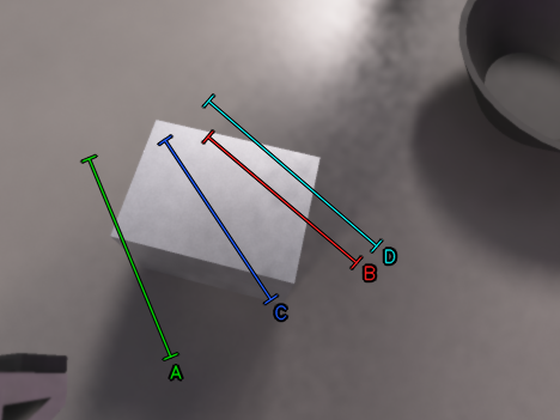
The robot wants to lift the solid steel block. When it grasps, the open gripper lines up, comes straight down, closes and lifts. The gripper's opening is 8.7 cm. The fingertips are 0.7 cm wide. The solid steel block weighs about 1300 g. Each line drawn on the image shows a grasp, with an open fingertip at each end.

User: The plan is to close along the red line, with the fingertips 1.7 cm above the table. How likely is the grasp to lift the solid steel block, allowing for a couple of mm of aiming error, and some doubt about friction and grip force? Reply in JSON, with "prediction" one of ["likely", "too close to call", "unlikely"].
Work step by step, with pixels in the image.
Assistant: Open fingertips: (208, 136) and (356, 262)
Way in: clear.
The fingers overlap it by 3.8 cm from their tips.
They meet a corner or a slope.
That's too steep for friction to hold.
Answer: {"prediction": "unlikely"}
